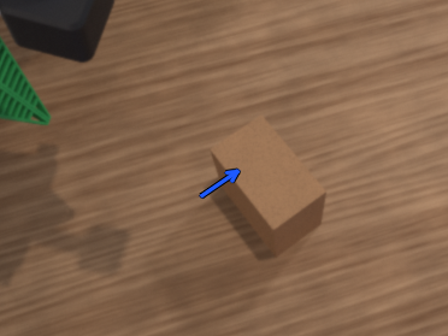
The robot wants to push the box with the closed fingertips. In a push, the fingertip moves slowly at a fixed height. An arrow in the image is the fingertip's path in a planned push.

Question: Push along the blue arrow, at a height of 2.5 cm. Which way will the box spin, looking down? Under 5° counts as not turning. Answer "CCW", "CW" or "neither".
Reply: CW
